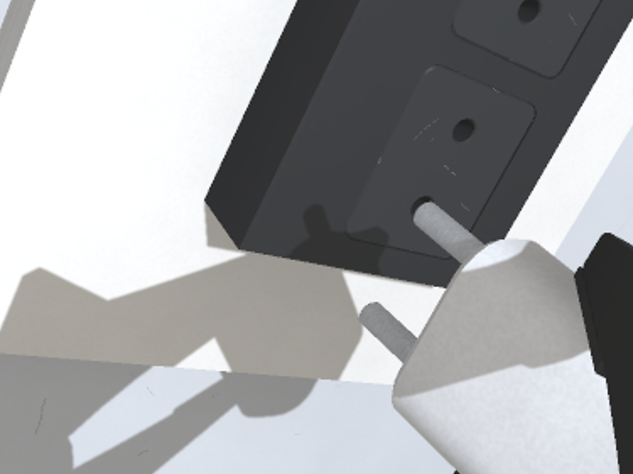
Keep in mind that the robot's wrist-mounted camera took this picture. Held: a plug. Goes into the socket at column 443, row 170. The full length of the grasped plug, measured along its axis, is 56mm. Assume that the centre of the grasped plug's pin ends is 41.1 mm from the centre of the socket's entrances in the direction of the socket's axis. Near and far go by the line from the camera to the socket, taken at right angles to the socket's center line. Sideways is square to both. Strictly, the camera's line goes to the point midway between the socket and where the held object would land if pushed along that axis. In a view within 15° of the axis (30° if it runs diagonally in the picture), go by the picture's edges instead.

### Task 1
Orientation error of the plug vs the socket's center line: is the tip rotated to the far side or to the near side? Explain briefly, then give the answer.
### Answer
If it were straight, the plug would be seen about 45° from end-on
It's seen about 58° from end-on
Its back end leans 58 - 45 = 13° to the far side, so its tip points to the near side
Answer: Near side
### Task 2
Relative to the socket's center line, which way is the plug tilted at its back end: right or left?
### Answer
Right
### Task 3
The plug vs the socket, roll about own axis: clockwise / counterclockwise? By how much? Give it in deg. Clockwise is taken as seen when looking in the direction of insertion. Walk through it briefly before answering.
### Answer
Across its tip, its midline runs from [362, 321] to [428, 200]
Matched to the socket, that would run from [362, 321] to [428, 200]
So it's rolled about 0°
Answer: 0°
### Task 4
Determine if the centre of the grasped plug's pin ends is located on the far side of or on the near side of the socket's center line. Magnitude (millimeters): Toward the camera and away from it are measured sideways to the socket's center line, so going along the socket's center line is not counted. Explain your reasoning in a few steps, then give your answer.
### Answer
Tip at [394, 262], socket at [443, 170]
Gap along the axis ≈ 41.1 mm
Pushed straight in, it lands at [289, 142]
Its miss has a component of 125.9 px to the near side
Scale that way ≈ 3.95 px/mm
Offset = 125.9 / 3.95 = 31.9 mm
Answer: 31.9 mm to the near side
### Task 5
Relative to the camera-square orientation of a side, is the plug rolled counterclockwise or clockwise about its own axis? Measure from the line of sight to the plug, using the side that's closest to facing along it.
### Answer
Counterclockwise
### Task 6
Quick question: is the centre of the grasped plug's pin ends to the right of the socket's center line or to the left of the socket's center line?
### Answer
Left
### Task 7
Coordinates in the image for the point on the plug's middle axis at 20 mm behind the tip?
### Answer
[480, 338]
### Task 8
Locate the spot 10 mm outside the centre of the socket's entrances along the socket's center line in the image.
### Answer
[467, 193]
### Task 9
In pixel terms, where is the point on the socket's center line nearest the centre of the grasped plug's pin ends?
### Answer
[555, 276]
